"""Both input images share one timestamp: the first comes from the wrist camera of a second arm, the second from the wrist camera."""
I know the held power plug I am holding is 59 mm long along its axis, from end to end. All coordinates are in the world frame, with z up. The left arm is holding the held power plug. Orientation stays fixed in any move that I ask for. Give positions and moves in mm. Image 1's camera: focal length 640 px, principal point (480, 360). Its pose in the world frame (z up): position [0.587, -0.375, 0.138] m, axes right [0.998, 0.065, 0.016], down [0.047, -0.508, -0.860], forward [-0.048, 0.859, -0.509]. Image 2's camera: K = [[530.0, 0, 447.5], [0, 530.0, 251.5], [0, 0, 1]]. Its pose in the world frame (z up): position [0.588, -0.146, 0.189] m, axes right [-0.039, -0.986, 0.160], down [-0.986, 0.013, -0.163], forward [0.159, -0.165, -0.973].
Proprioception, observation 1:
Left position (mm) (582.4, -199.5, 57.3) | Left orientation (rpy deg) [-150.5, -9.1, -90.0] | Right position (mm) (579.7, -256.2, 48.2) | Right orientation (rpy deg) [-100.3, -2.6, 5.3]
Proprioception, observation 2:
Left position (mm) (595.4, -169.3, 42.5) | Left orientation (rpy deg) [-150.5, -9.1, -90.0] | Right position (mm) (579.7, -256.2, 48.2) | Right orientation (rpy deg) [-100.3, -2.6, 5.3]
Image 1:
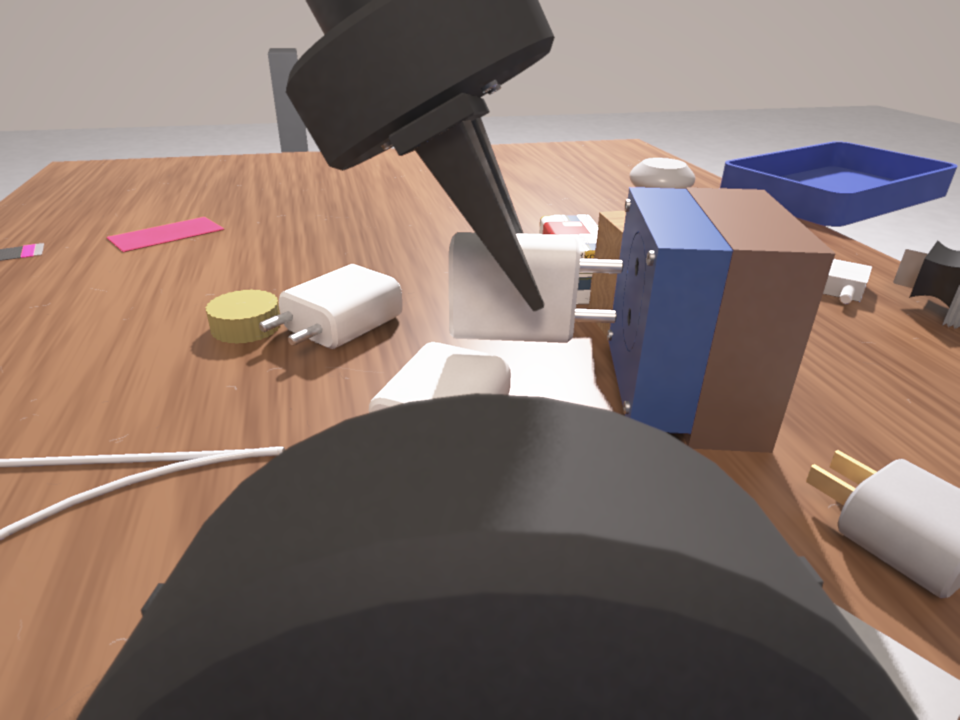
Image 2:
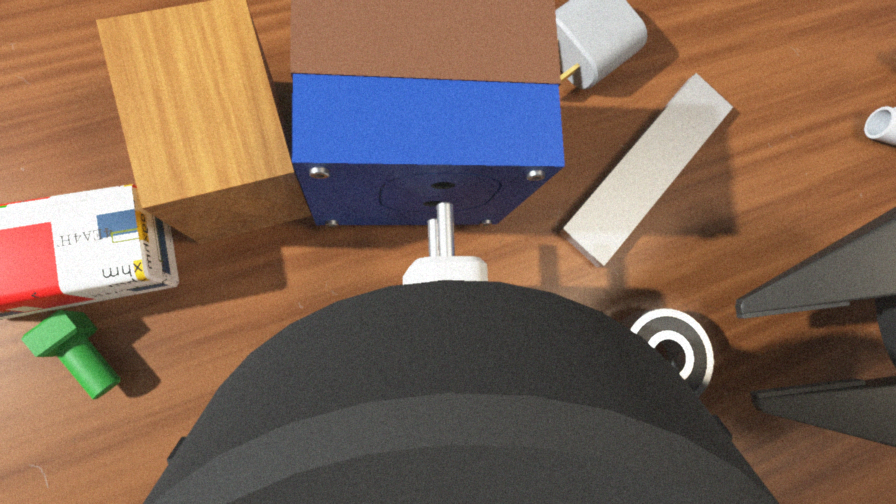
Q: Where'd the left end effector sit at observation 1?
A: (582.4, -199.5, 57.3)

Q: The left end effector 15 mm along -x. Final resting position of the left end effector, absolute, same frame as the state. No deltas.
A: (580.4, -169.3, 42.5)
